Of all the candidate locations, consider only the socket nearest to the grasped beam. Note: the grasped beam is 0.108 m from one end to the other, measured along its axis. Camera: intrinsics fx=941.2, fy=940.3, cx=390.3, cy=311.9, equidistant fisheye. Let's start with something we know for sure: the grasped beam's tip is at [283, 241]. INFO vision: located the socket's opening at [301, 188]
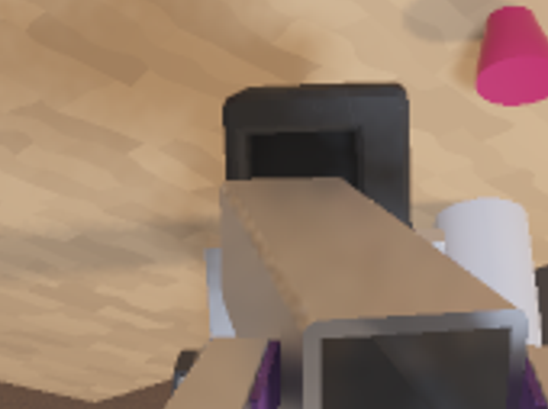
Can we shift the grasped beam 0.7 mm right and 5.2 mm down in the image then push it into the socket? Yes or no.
No. That move goes the wrong way. Tilt the grasped beam's back end 15° left, pivoting on its tip. Roll it 3° counterclockwise, as seen from its back end. Move the grasped beam 0.7 mm right and 5.2 mm up in the image. Then slide it straight in.

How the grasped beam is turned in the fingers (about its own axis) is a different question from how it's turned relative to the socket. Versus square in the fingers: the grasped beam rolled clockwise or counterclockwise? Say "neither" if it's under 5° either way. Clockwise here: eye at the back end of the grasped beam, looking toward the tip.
neither

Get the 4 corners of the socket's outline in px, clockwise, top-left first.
[243, 135], [355, 130], [359, 241], [249, 244]

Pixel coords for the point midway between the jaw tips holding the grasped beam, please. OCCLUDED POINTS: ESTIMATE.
[396, 373]

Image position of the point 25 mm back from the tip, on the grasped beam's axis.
[302, 266]

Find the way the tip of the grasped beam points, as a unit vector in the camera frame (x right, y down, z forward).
[-0.27, -0.29, 0.92]

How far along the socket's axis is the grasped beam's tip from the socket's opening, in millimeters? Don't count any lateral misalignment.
Hard to tell from nearly end-on: about 25 to 53 mm. A look from the side would settle it.

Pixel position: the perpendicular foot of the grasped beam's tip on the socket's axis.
[285, 219]
